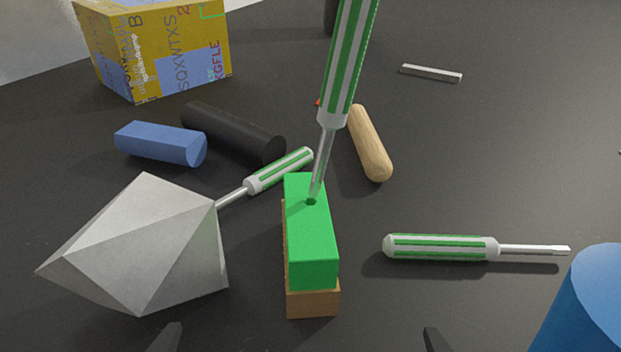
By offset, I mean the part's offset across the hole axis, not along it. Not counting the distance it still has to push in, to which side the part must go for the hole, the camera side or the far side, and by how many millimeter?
To the camera side, 2 mm.
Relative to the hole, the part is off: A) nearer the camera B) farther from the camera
B
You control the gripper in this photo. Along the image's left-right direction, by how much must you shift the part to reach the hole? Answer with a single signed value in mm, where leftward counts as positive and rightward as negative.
+1 mm
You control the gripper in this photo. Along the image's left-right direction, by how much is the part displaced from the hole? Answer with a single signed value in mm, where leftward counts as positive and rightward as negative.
-1 mm
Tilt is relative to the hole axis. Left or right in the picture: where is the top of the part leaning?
Right
